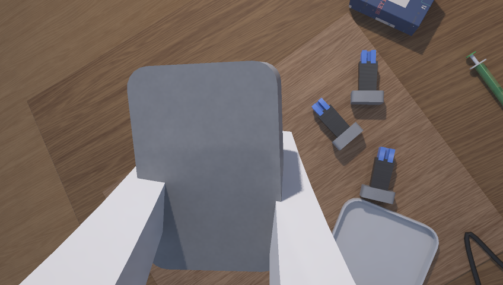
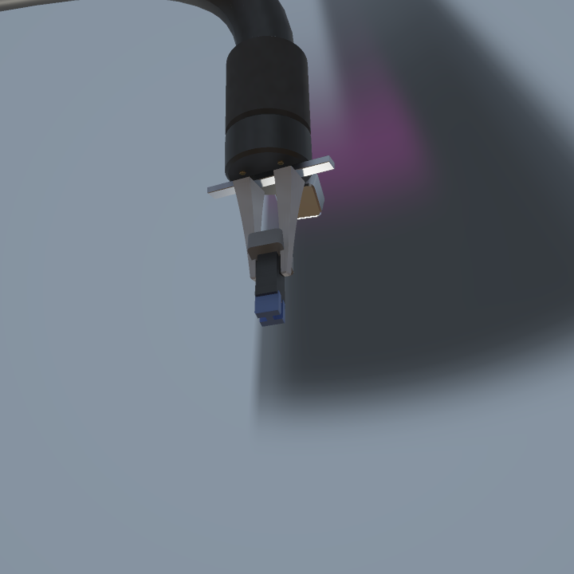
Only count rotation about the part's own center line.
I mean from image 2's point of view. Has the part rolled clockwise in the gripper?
Yes
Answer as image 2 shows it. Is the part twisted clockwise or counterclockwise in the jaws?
Clockwise
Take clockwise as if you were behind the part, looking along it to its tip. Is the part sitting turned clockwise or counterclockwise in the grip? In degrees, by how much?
Counterclockwise, 8 deg
